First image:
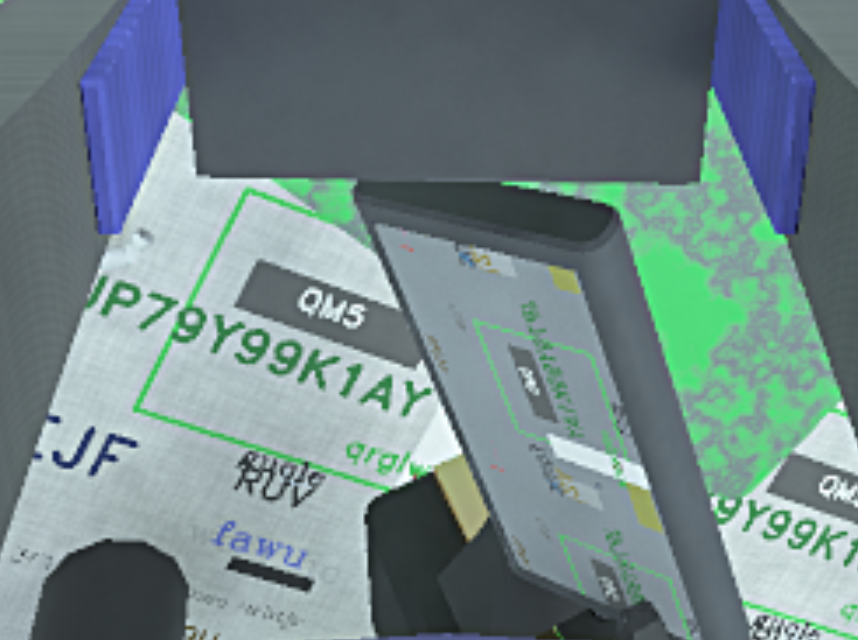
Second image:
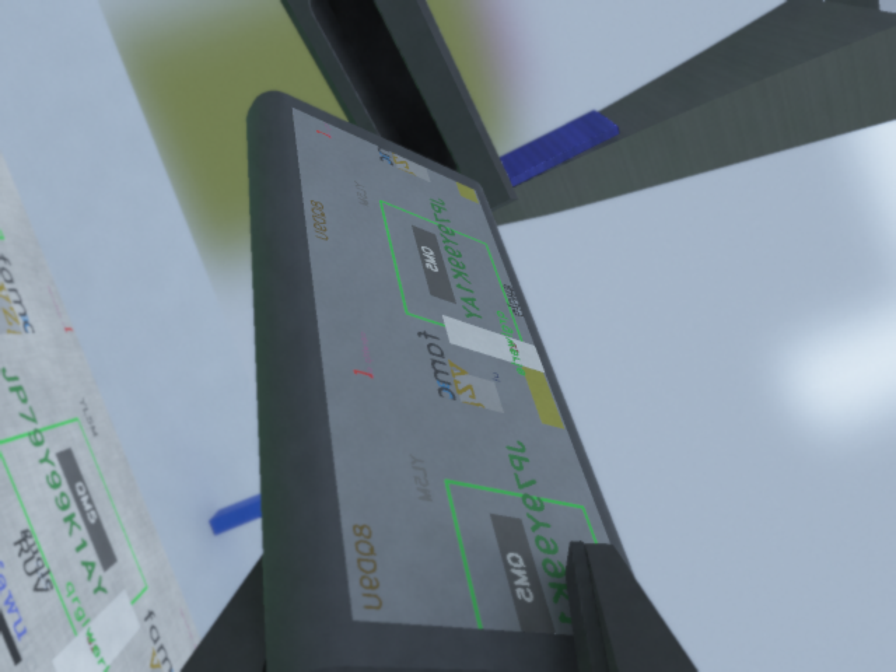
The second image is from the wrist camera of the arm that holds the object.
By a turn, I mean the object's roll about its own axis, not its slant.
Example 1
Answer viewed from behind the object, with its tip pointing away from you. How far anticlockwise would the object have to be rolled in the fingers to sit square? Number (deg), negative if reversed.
33.4

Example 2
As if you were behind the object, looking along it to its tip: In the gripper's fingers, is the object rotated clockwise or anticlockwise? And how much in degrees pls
33.4° clockwise

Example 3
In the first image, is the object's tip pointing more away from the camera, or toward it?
Toward
